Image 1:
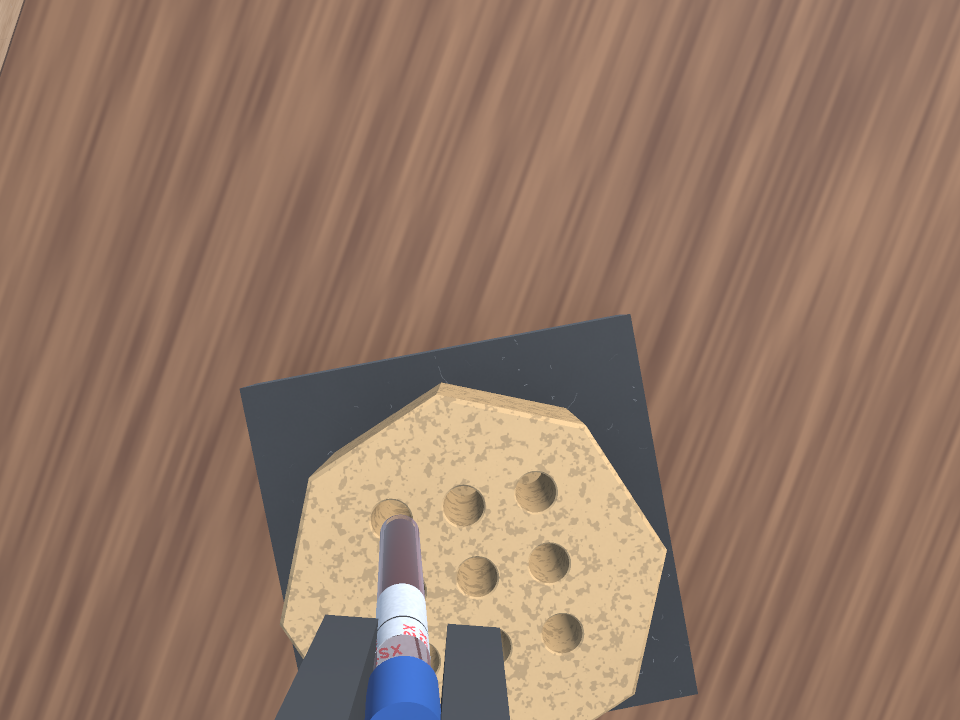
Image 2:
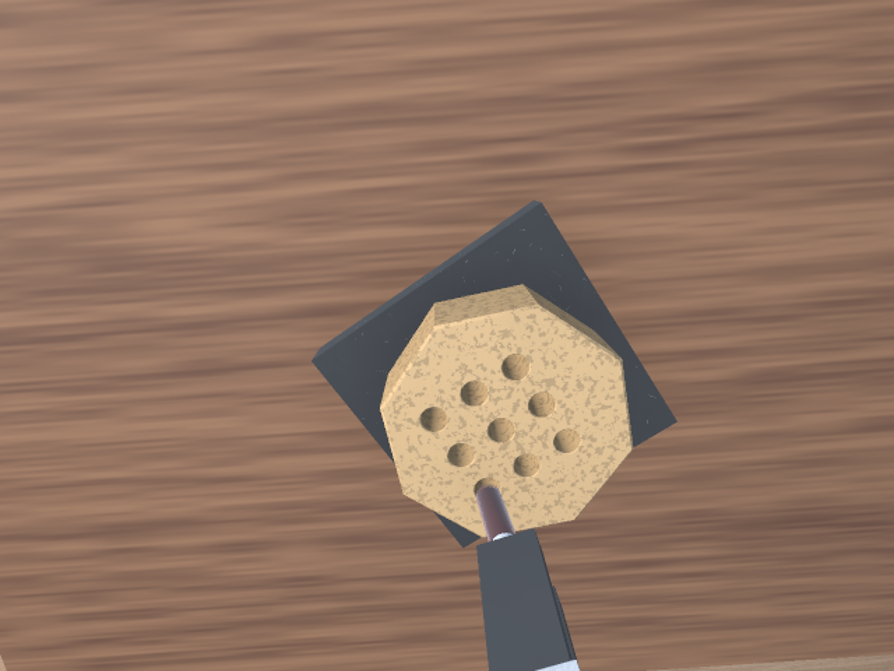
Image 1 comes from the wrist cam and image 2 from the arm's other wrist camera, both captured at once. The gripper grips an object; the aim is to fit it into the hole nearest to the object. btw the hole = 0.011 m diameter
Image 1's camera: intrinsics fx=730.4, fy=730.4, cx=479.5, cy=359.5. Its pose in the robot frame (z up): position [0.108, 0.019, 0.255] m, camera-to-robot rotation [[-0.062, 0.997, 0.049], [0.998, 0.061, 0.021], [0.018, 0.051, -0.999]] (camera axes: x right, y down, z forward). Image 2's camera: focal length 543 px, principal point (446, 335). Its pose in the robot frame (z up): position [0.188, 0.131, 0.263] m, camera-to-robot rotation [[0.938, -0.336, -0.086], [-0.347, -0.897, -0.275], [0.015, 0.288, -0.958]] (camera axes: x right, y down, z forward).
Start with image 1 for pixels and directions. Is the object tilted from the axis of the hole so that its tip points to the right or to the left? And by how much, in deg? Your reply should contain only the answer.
7.3° left
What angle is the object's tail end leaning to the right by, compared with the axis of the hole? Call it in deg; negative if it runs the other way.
7.3
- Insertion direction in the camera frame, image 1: [-0.02, -0.05, 1.00]
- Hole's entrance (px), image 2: (487, 489)
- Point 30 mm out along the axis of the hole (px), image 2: (494, 535)
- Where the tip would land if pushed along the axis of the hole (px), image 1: (402, 522)
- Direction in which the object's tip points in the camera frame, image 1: [-0.12, -0.16, 0.98]
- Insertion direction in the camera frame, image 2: [-0.02, -0.29, 0.96]
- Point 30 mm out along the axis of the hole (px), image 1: (377, 556)
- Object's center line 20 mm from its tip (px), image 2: (495, 518)
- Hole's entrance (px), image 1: (391, 520)
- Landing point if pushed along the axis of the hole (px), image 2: (486, 483)
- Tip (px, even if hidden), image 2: (487, 494)
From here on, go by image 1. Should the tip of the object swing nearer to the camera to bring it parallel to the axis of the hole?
No
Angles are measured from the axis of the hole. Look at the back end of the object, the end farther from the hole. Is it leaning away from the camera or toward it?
Away
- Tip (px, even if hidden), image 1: (399, 531)
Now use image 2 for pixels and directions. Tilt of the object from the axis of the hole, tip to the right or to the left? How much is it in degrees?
4.6° left
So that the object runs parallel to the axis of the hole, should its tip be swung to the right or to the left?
Right
